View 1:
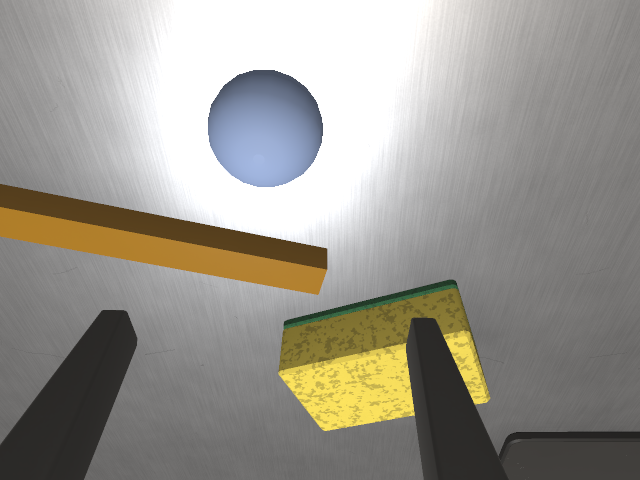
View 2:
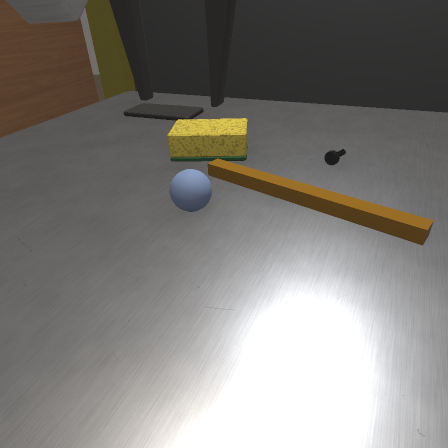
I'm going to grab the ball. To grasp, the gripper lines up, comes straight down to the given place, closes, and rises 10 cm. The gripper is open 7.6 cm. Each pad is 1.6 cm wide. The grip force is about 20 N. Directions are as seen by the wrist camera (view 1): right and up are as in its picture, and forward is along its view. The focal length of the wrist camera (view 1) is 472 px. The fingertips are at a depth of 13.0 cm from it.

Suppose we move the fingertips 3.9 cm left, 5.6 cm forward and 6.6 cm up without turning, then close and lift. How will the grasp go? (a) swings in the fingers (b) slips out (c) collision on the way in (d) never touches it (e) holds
c

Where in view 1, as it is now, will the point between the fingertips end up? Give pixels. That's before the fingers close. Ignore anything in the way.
[184, 133]

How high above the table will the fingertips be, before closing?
2.7 cm
